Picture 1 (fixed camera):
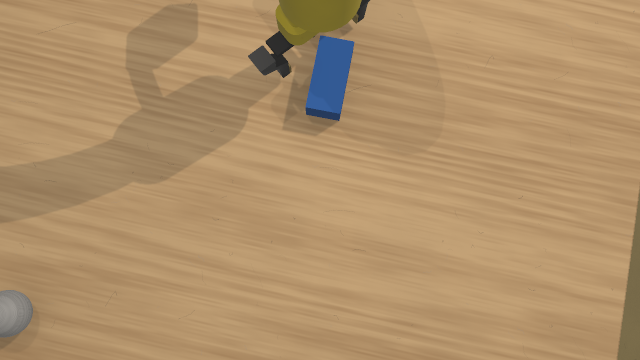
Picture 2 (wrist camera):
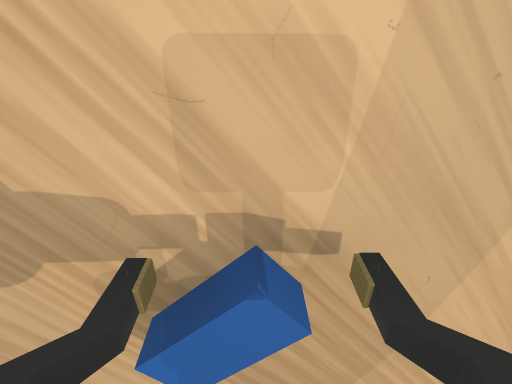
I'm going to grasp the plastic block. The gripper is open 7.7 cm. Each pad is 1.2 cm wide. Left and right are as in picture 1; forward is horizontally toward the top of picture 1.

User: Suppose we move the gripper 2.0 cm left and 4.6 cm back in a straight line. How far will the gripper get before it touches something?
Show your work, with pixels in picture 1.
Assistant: Path of the gripper's tip: (320, 43) to (299, 89)
Height above the table: 1.1 cm to 1.1 cm
After 2.5 cm, a finger hits the plastic block at (346, 40).
Answer: About 2.5 cm
